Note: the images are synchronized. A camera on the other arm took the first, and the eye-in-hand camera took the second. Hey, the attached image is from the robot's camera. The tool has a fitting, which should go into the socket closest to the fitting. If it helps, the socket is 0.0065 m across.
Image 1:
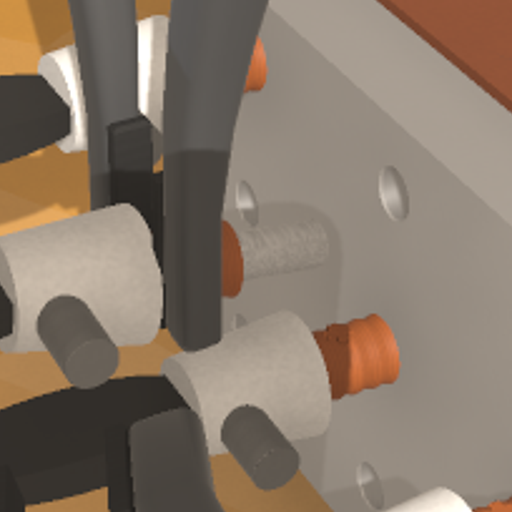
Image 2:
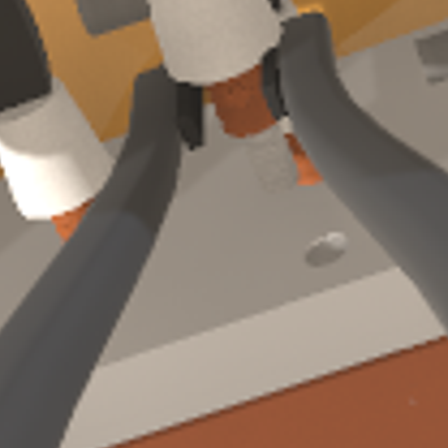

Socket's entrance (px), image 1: (393, 194)
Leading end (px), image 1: (317, 243)
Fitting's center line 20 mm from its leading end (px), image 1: (163, 269)
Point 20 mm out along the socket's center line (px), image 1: (245, 234)
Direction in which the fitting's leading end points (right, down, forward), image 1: [0.92, -0.18, 0.36]
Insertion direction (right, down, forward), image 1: [0.91, -0.27, 0.31]
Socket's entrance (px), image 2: (326, 250)
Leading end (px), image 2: (281, 181)
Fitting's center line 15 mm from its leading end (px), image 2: (246, 98)
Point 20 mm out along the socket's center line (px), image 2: (276, 135)
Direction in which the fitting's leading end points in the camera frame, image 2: [0.33, 0.81, 0.48]
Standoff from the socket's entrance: 11.6 mm
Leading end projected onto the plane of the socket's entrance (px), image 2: (310, 246)
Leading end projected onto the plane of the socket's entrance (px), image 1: (402, 220)
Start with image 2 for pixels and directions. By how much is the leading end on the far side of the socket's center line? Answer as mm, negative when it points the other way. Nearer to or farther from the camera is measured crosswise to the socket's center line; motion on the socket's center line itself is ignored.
2.7
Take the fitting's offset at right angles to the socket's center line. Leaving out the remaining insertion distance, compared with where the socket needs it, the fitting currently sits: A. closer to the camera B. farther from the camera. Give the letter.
B
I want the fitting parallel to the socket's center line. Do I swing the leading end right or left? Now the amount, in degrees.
1° right
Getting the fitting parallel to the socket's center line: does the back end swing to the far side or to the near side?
Far side
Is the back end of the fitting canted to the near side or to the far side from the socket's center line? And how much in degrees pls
6° to the near side
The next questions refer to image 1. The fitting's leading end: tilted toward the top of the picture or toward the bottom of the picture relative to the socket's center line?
Down
